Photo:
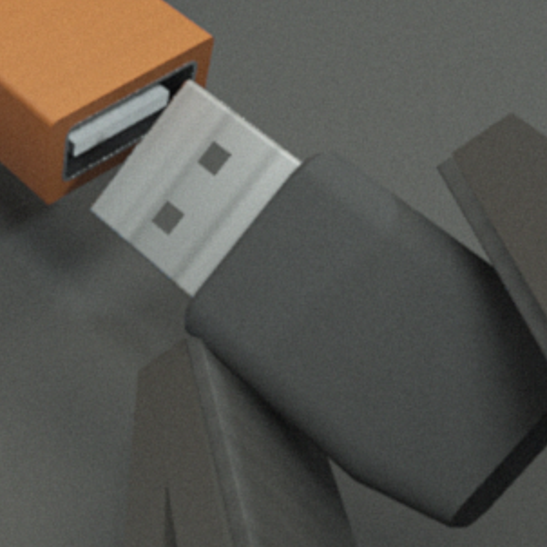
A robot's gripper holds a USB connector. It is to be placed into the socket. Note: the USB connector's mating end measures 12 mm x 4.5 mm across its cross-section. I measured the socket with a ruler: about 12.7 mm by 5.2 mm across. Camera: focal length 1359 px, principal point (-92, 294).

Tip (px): (149, 151)
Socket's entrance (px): (130, 120)
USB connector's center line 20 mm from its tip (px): (354, 316)
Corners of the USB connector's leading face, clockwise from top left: (187, 77), (211, 93), (113, 220), (86, 209)
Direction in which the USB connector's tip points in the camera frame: [-0.60, -0.61, 0.52]
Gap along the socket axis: 3.6 mm
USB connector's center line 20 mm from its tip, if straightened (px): (352, 317)
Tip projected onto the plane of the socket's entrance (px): (116, 125)
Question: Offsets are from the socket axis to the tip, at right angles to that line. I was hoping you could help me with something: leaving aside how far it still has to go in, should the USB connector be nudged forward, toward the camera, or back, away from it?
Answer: back
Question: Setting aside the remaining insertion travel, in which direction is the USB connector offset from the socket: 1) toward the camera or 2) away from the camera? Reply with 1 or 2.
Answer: 1
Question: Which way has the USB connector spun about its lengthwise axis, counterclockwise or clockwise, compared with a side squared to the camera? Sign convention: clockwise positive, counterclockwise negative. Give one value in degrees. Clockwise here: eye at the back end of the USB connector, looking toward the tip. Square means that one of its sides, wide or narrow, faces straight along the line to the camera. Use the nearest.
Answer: -5
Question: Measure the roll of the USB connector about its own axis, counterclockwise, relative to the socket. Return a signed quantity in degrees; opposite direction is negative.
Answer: 43
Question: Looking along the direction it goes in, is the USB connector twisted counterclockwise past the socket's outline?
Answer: Yes.
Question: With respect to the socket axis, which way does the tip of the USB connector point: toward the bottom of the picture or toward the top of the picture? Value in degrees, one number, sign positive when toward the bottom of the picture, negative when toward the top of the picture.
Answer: 0
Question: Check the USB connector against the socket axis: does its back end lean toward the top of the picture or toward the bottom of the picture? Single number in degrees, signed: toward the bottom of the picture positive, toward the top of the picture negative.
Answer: 0
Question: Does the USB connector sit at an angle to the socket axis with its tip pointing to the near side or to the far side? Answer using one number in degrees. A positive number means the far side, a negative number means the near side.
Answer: 0
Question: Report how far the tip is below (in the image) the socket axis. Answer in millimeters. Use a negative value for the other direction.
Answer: 0.9
